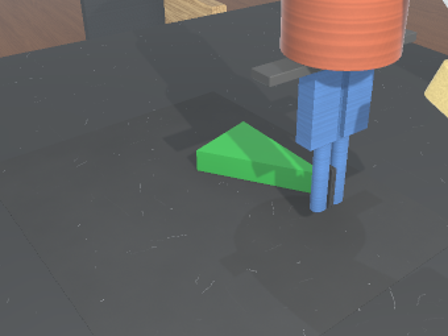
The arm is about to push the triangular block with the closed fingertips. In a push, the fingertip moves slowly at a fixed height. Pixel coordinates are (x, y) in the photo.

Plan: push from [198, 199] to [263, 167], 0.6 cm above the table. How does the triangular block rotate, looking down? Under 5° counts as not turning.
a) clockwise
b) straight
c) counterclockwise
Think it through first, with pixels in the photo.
In the photo, it goes mostly right.
The center of mass is at [253, 157].
The push's line passes below the center of mass.
Pushing right, below the center of mass, turns it counterclockwise.
Answer: c
